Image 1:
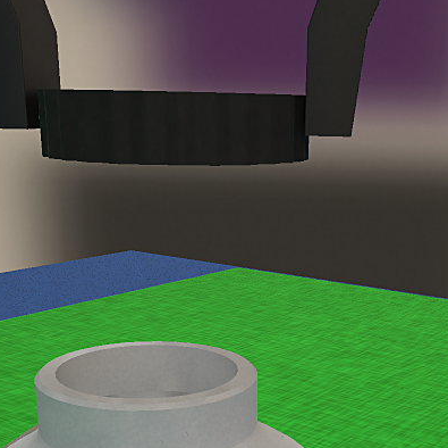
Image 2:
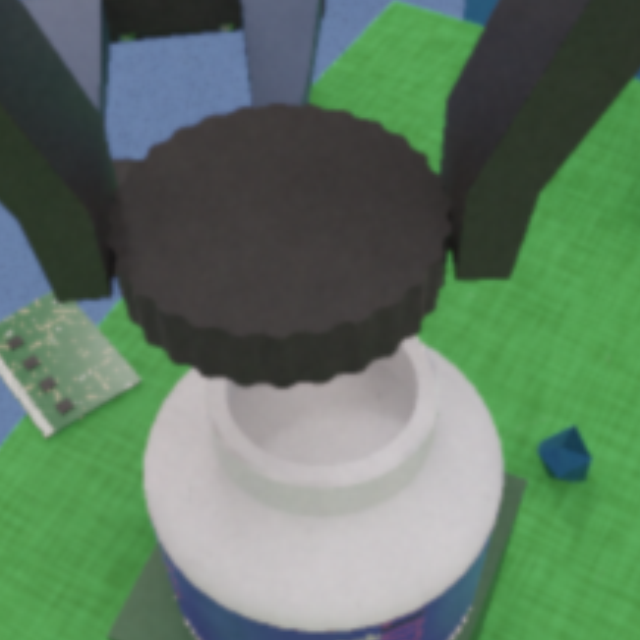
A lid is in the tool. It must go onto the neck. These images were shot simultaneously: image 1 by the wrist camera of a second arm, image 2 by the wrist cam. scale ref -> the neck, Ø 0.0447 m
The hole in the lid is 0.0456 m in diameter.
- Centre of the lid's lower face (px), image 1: (177, 156)
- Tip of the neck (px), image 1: (147, 369)
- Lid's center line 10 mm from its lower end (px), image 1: (176, 100)
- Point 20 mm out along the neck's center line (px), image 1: (144, 270)
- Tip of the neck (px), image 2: (321, 385)
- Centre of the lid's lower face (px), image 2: (281, 259)
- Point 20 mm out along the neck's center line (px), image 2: (320, 315)
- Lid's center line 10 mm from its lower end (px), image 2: (278, 213)
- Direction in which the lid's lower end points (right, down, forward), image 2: [0.03, 0.44, 0.90]
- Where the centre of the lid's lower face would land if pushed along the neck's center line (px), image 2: (291, 413)
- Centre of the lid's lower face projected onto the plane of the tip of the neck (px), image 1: (182, 361)
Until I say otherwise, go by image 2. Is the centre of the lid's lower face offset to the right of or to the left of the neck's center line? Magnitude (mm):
Left, 6 mm
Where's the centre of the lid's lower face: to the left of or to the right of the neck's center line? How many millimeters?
Left, 6 mm
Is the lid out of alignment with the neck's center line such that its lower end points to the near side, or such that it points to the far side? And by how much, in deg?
0°
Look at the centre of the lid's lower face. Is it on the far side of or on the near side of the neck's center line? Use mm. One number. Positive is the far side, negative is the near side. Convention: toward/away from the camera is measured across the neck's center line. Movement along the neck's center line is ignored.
-6
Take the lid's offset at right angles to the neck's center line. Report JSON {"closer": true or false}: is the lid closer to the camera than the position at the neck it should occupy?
{"closer": true}
